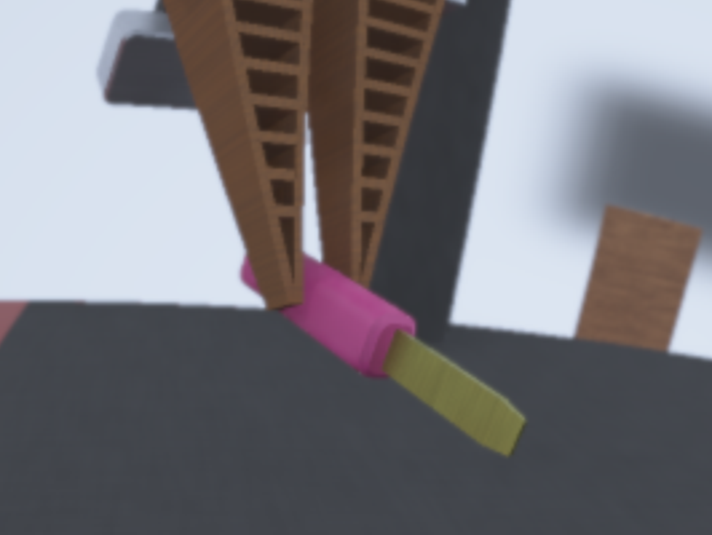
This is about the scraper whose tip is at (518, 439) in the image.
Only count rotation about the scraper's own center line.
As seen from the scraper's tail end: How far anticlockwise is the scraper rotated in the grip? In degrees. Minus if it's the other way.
8
